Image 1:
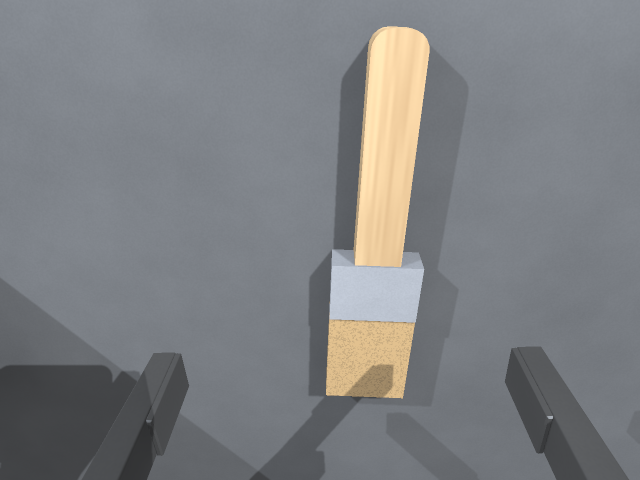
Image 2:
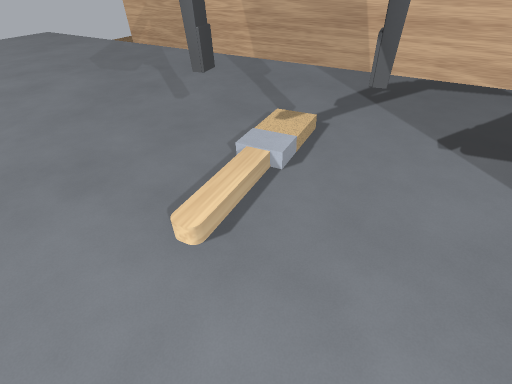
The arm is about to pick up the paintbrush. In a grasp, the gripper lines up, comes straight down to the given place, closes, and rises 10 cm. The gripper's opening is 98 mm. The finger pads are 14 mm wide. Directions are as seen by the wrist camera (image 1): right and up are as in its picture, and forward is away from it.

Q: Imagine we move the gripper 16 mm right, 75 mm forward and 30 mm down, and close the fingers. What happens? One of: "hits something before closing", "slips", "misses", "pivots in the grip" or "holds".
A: holds

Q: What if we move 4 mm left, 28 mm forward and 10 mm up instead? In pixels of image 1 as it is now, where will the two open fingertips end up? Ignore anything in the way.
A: [197, 320] and [463, 315]

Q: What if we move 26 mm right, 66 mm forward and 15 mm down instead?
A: [286, 359] and [504, 356]
